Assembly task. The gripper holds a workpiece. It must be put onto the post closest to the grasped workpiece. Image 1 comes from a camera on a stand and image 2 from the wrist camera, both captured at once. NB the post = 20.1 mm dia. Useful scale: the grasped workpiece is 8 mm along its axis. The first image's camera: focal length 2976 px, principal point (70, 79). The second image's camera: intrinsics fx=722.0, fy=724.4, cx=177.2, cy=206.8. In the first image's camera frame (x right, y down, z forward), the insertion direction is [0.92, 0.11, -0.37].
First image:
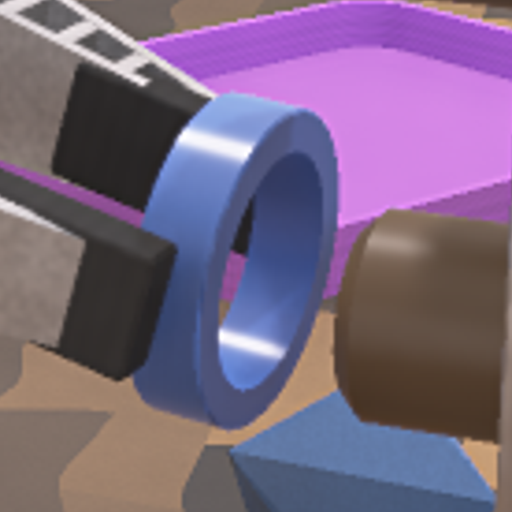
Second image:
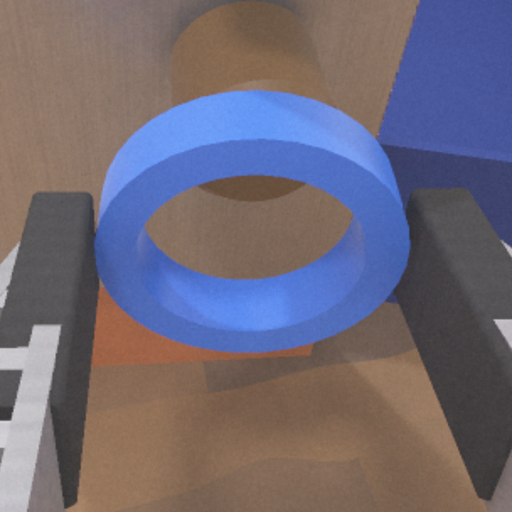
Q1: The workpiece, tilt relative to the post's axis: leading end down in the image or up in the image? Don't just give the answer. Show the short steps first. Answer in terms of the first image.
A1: Leading end at (272, 270)
10 mm back along its center line: (179, 245)
If it were straight, that would be at (174, 256)
The difference has a component of 11.5 px up in the image
At about 10.37 px/mm, that's 11.5 / 10.37 = 1.1 mm
Its tail end leans asin(1.1 / 10) = 6° that way, so its leading end points down in the image
Final answer: Down
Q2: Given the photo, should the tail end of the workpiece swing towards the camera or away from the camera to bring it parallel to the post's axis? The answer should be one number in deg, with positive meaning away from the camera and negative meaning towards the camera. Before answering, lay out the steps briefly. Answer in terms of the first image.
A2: Leading end at (272, 270)
10 mm back along its center line: (179, 245)
If it were straight, that would be at (174, 256)
The difference has a component of 2.3 px away from the camera
At about 3.39 px/mm, that's 2.3 / 3.39 = 0.7 mm
Its tail end leans asin(0.7 / 10) = 4° that way, so its leading end points towards the camera
Final answer: -4
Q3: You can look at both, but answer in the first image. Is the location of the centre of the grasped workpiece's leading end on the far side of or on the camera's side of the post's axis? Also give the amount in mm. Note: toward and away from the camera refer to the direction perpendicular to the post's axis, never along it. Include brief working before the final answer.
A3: The first image: leading end at (272, 270), post at (359, 312)
The second image: leading end at (246, 209), post at (261, 156)
Let g be the gap along the axis, d the offset away from the first image's camera, and s the offset downward in the first image
s ≈ -2.7 mm
In the first image it looks 8.8 mm out along the axis: 0.96 g - 0.27 d = 8.8
In the second image it looks -2.7 mm across the axis (right is positive): -1.0 d + 0.1 s = -2.7
Solving: g = 9.9 mm, d = 2.4 mm
Final answer: Far side, 2.4 mm
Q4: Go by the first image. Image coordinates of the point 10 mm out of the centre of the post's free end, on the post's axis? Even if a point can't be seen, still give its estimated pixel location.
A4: (258, 297)
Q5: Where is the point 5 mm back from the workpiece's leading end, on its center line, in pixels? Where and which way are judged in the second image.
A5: (248, 243)
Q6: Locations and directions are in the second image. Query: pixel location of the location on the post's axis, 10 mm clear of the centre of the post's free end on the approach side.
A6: (274, 220)
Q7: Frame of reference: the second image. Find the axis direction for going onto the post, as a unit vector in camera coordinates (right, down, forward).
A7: [-0.07, -0.75, 0.66]
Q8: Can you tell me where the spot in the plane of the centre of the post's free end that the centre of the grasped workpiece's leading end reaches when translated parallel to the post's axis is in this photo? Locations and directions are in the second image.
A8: (235, 147)
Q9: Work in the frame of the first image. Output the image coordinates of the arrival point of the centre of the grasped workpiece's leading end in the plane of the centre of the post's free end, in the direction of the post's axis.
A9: (370, 284)
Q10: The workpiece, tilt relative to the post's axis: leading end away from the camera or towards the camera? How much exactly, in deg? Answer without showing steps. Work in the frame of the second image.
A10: Away, 6°
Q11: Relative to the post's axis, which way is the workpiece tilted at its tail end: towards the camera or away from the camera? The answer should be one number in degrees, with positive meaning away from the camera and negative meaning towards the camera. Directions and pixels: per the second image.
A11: -6
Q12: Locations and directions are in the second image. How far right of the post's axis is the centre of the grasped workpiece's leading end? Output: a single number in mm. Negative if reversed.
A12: -2.8
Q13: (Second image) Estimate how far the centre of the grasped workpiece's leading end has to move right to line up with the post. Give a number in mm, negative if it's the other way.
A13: 2.8
